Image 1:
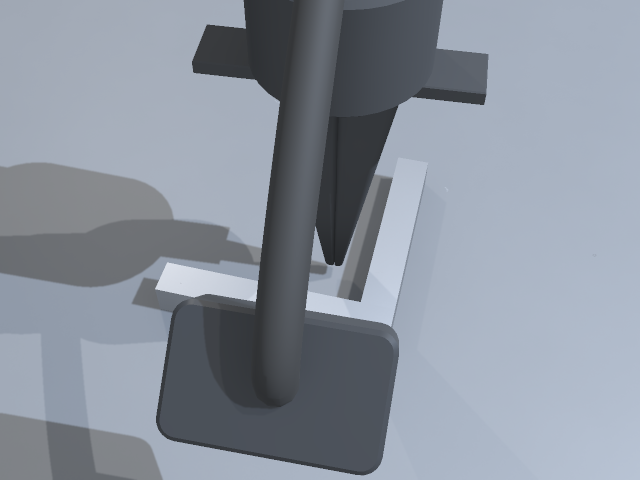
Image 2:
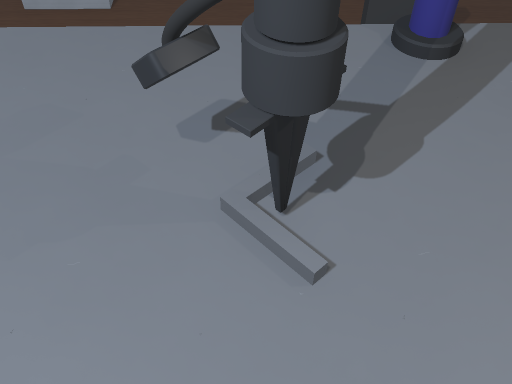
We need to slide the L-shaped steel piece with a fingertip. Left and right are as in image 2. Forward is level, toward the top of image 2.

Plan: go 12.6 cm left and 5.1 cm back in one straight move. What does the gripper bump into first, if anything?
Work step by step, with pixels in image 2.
Path of the gripper's tip: (280, 209) to (125, 254)
Height above the table: 0.9 cm to 0.9 cm
After 1.5 cm, a finger hits the L-shaped steel piece at (259, 209).
Answer: The L-shaped steel piece
